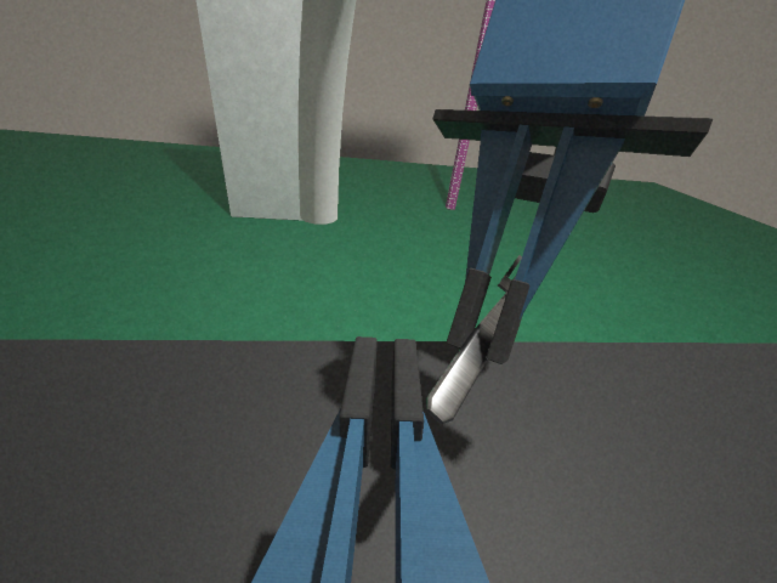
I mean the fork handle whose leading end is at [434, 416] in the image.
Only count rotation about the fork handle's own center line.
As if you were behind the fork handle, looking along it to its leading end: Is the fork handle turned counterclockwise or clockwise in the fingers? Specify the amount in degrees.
counterclockwise, 29 deg
